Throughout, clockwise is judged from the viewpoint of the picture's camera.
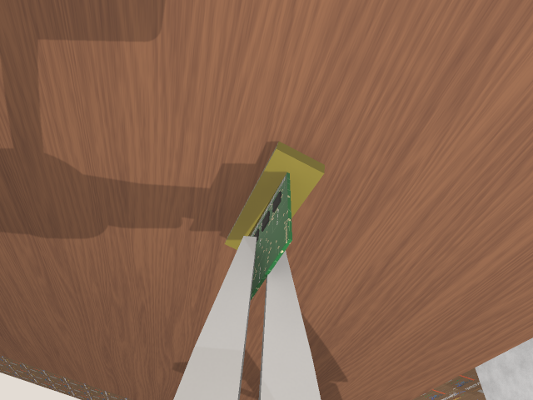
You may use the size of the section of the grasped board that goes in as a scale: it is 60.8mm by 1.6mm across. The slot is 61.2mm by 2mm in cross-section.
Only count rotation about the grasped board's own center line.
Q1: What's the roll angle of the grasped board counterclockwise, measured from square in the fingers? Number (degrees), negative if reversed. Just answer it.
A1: -20
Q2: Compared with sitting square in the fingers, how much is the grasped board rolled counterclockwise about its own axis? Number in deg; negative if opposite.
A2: -20
